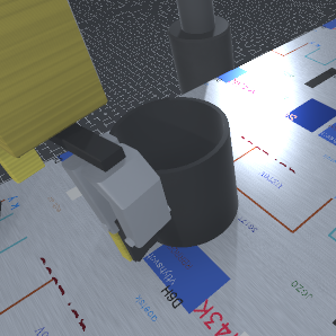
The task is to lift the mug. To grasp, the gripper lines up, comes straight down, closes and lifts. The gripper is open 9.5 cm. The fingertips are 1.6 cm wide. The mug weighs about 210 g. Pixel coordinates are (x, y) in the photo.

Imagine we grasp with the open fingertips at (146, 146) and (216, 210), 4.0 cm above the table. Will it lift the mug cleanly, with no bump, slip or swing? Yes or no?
Yes
